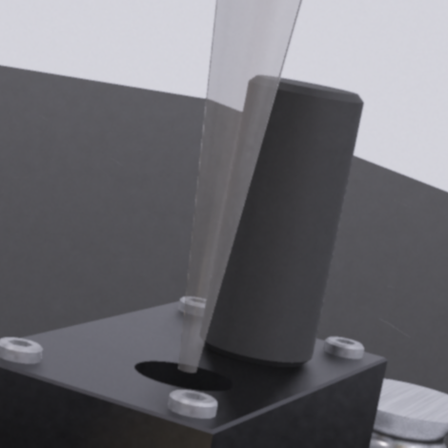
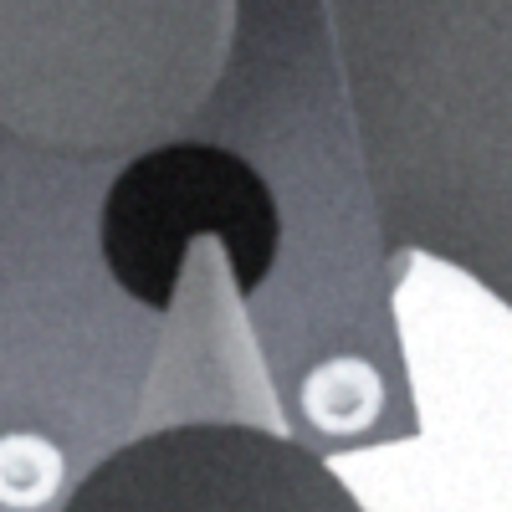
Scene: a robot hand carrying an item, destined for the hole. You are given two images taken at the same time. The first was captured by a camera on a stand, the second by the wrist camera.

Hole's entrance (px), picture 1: (184, 375)
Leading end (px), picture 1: (187, 369)
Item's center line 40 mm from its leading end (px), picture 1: (245, 67)
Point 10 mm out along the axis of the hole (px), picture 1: (198, 302)
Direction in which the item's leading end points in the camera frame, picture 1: [-0.18, 0.97, 0.13]
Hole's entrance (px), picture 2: (189, 230)
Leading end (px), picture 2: (205, 249)
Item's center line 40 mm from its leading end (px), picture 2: (210, 458)
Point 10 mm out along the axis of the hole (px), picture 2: (189, 271)
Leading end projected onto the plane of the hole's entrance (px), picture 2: (205, 244)
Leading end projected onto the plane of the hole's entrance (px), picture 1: (185, 378)
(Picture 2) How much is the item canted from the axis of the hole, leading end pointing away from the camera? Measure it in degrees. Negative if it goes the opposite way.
0.0
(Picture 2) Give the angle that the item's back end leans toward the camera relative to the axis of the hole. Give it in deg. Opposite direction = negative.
0.0
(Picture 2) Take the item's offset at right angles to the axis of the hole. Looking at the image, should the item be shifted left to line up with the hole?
Yes
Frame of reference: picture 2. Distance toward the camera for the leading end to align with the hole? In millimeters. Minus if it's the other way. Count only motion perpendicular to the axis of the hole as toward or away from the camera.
1.1
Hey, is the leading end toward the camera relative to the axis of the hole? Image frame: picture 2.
No
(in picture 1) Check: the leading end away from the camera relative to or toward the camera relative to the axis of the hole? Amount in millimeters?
Toward, 1.5 mm
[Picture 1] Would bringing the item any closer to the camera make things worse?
Yes
